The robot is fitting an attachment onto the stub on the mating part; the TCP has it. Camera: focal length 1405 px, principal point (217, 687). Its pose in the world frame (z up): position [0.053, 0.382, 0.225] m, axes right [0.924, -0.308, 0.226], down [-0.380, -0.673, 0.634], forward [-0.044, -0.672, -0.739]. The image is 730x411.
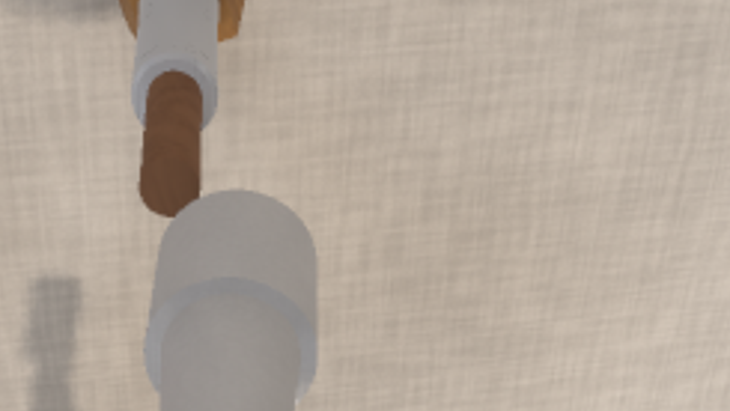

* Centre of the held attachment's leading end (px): (237, 264)
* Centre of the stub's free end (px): (169, 188)
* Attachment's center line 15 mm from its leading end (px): (232, 335)
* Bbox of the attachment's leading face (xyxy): [158, 189, 316, 334]
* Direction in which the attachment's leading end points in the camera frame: [0.05, -0.71, 0.71]
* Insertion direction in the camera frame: [0.00, -0.71, 0.71]
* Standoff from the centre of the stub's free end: 7 mm
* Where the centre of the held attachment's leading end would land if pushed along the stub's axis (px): (236, 233)
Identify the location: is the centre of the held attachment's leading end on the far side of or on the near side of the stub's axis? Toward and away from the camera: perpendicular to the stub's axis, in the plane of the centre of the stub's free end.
Far side
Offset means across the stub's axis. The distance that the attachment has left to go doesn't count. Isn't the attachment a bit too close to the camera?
No
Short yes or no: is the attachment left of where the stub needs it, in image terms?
No
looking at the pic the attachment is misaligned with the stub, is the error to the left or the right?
to the right
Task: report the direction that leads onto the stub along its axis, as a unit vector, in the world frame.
[0.24, 0.00, -0.97]
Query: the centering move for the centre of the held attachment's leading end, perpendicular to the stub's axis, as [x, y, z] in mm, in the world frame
[-5.4, 7.6, -1.3]
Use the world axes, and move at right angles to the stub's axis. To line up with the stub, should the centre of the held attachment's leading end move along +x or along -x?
-x
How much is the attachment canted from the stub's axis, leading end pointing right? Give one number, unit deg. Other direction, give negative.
3
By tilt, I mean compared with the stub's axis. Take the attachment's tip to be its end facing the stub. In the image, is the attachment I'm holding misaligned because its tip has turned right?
Yes
